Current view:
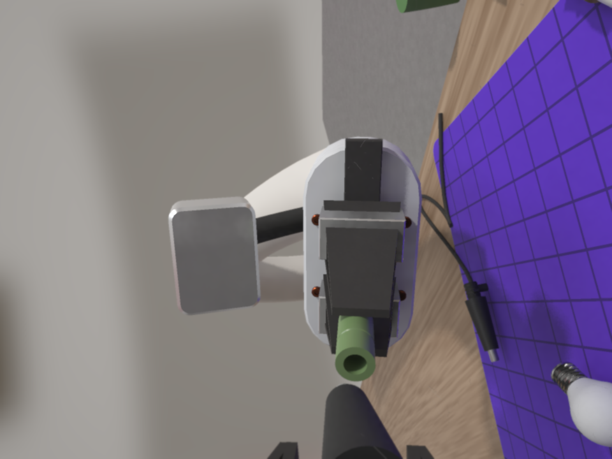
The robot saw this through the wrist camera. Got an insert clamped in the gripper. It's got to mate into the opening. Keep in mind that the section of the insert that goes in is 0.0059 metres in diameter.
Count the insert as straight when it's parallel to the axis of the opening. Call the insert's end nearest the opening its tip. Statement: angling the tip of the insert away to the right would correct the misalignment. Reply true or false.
true
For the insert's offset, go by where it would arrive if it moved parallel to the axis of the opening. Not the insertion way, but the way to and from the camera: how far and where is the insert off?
1.6 mm too far from the camera
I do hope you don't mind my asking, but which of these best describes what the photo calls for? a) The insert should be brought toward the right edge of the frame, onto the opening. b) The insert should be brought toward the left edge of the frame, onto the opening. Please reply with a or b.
a
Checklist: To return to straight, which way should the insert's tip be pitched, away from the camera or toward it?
The tip should be pitched 19.2° toward the camera.
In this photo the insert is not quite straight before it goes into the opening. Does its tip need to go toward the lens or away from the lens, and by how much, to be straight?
Toward the lens, 19.2°
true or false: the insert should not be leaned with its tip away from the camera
true
